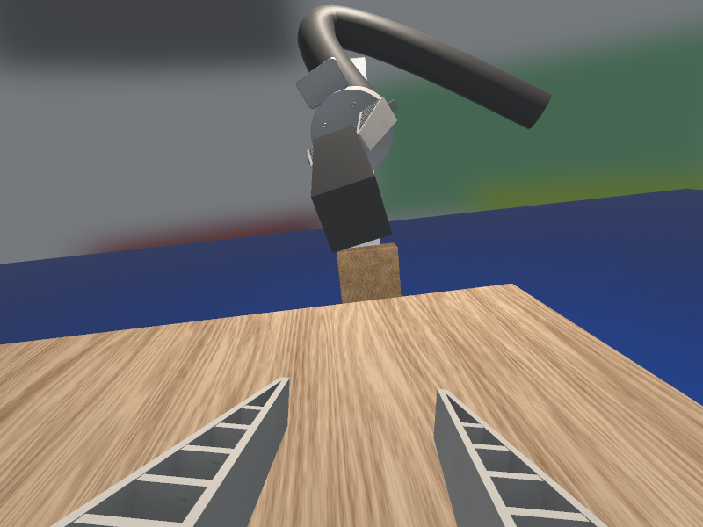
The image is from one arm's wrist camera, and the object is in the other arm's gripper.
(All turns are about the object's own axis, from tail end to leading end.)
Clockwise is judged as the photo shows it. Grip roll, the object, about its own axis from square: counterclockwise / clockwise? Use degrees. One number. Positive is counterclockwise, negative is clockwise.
-17.0
